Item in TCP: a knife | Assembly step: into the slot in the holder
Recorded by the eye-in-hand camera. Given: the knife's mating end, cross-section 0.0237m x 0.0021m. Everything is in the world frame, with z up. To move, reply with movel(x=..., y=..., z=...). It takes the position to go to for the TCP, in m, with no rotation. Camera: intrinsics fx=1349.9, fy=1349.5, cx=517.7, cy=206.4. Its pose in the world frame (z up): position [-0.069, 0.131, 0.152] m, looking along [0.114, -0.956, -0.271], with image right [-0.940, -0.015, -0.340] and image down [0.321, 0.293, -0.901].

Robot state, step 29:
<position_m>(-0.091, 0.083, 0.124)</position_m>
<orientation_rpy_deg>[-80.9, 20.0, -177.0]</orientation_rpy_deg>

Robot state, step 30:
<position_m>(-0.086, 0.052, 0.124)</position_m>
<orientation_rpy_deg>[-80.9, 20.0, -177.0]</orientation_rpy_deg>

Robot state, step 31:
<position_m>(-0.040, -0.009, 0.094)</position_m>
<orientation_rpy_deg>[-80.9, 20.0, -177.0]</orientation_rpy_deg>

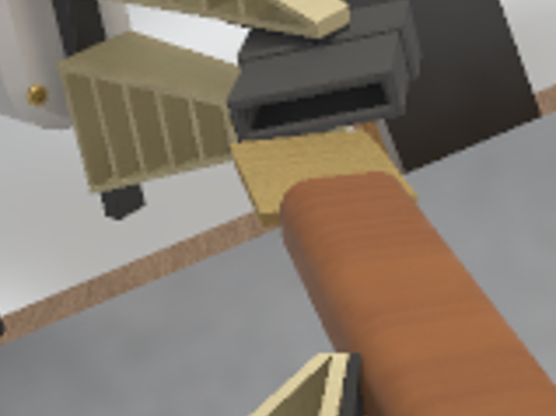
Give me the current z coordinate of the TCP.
0.094

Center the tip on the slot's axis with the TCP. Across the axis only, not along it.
movel(x=-0.042, y=-0.009, z=0.094)
